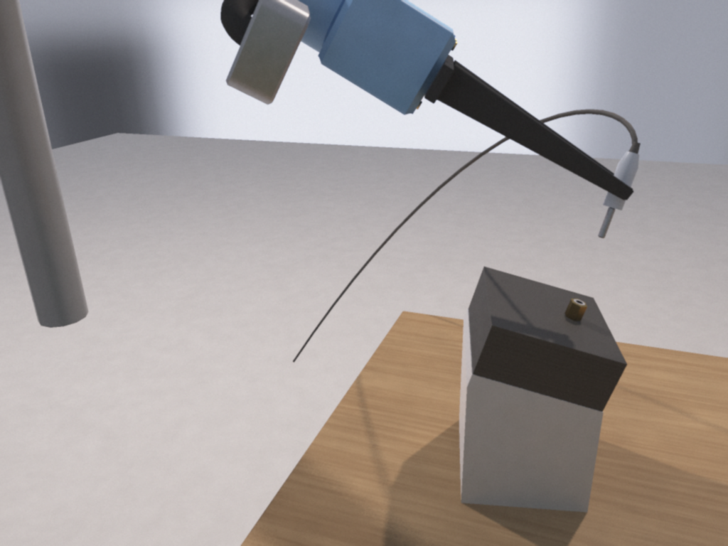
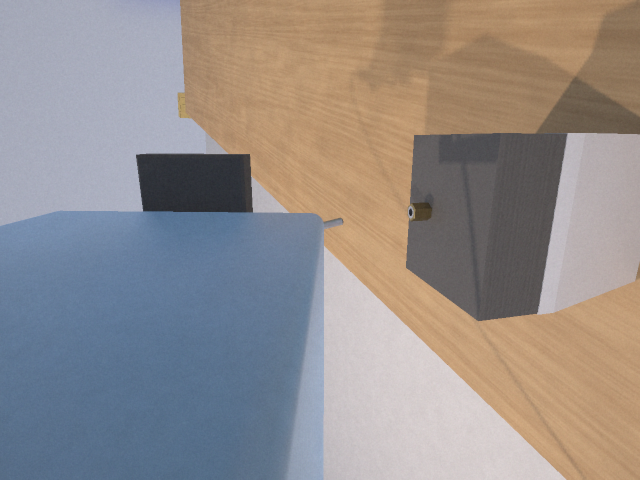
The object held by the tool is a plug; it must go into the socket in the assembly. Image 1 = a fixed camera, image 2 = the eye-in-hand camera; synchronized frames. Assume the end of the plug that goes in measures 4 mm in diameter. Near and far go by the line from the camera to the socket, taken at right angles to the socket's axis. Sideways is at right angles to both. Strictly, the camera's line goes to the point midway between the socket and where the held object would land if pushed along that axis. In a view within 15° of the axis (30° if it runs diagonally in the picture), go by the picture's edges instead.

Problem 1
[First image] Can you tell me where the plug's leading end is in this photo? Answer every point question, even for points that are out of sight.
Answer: (600,237)

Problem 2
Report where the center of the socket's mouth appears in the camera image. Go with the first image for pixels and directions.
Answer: (579,302)

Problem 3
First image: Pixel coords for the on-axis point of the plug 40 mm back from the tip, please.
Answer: (626,170)

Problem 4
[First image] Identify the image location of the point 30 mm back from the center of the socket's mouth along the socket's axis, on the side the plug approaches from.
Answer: (599,257)

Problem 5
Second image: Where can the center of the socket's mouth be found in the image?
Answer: (410,212)

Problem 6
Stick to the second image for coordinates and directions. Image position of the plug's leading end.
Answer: (342,220)

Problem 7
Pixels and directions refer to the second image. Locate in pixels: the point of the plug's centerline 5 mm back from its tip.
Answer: (333,223)

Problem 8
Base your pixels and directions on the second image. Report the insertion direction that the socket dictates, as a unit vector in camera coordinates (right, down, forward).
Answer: [0.97, -0.06, 0.24]

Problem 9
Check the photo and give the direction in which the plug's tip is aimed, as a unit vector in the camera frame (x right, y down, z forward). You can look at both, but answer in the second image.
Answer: [0.95, -0.25, 0.17]

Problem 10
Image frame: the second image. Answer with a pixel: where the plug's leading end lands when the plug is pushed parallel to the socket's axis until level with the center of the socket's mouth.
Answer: (413,217)

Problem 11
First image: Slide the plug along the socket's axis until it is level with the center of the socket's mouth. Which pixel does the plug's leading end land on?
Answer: (573,298)

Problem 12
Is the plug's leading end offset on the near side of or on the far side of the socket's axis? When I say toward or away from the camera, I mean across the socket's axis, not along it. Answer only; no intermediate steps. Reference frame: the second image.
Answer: near side

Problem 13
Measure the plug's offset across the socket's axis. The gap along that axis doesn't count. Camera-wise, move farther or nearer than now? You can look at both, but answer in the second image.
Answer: Farther

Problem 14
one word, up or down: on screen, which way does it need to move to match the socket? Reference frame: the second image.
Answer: up

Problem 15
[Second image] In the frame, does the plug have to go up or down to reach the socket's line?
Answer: It has to go up in the frame.

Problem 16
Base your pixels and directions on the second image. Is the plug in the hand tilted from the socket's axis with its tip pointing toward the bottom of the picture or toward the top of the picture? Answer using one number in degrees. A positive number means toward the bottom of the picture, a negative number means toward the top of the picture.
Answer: -11

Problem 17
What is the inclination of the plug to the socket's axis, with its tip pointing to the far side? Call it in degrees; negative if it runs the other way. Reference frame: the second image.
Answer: -3

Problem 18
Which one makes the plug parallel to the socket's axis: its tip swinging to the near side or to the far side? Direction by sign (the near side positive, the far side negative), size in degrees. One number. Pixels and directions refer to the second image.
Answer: -3
